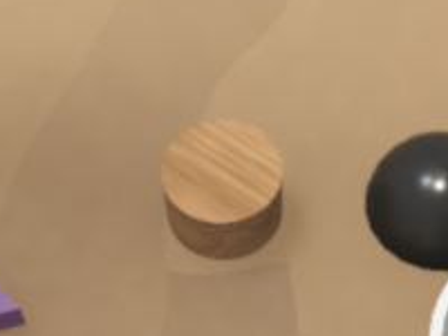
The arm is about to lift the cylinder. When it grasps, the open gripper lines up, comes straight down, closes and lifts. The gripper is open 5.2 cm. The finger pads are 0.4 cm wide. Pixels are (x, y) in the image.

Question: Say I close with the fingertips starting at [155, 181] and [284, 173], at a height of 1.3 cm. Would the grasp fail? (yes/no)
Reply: no
